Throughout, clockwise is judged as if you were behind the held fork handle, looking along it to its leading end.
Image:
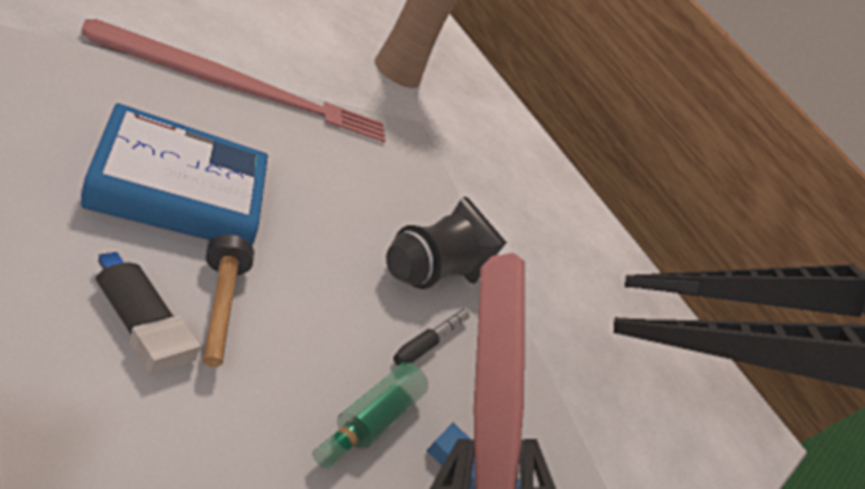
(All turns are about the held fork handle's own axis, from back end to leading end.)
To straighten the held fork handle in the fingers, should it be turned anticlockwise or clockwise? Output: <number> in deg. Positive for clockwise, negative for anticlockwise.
17
